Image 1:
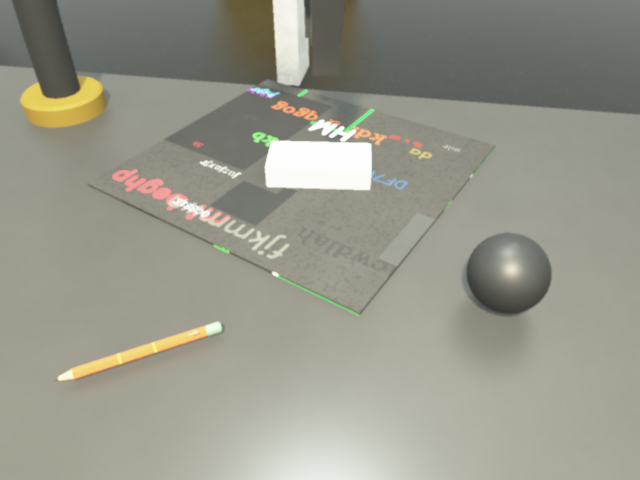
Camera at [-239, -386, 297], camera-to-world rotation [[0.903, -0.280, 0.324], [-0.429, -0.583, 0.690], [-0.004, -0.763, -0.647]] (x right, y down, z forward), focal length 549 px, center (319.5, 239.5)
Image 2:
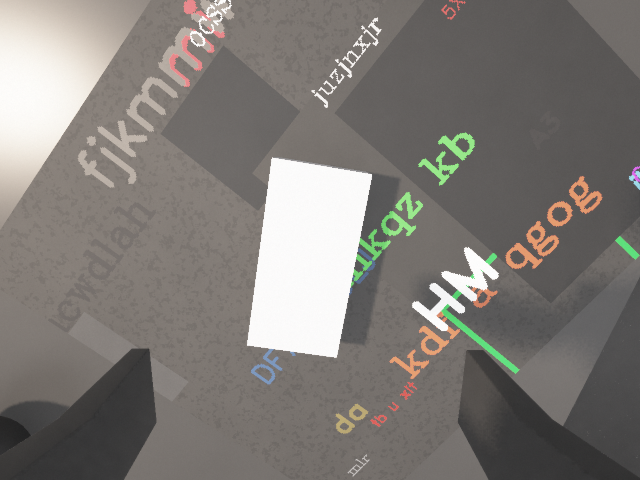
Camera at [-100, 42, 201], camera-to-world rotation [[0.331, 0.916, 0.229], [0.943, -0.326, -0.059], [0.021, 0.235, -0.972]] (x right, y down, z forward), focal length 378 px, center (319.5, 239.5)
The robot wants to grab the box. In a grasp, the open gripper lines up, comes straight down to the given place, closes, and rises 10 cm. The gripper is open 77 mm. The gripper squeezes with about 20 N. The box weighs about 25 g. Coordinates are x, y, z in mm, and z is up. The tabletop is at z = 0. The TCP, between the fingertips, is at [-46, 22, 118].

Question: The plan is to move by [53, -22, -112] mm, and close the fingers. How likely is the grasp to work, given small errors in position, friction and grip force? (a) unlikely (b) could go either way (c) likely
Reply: a

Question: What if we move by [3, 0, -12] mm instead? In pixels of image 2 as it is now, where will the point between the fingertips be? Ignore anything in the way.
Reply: [312, 368]

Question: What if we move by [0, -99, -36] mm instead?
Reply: [47, 410]

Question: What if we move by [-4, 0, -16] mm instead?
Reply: [304, 342]
